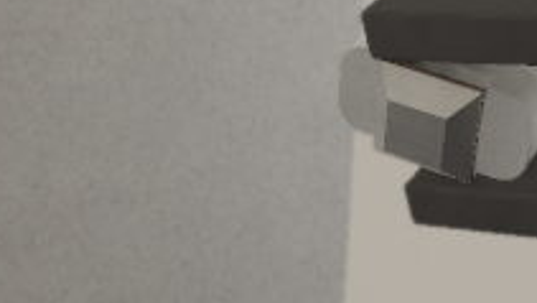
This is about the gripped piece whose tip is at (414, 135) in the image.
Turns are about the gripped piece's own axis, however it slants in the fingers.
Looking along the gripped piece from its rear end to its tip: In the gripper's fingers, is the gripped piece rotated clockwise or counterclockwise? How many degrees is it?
19° counterclockwise
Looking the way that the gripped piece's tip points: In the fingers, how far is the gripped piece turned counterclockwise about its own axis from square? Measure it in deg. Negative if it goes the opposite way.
19
